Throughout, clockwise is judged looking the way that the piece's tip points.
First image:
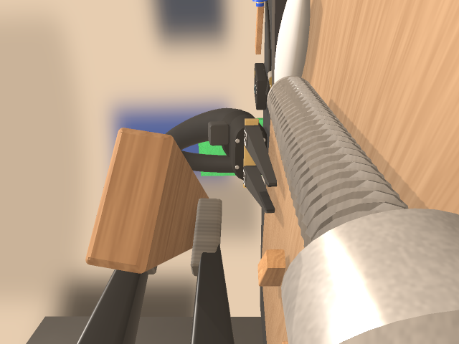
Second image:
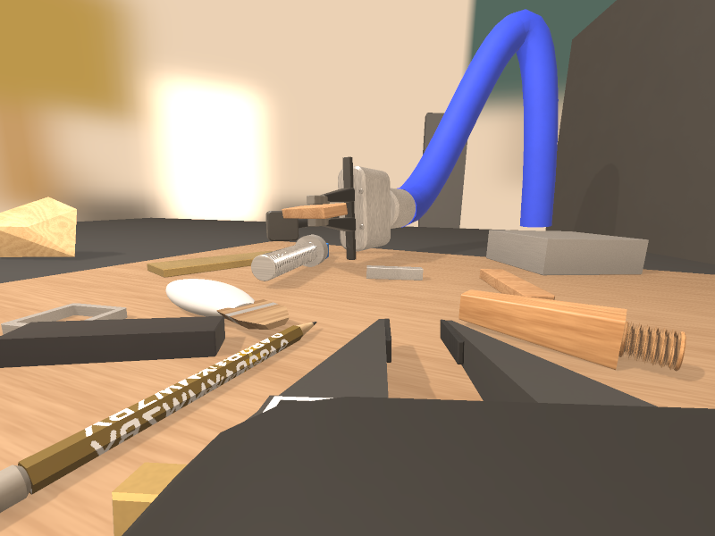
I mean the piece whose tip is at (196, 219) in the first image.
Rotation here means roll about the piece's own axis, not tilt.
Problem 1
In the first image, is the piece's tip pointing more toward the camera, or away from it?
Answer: Away
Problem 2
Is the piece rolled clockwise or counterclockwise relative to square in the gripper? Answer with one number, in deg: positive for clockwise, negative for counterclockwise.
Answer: 7
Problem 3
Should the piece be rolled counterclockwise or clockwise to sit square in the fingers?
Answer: Counterclockwise
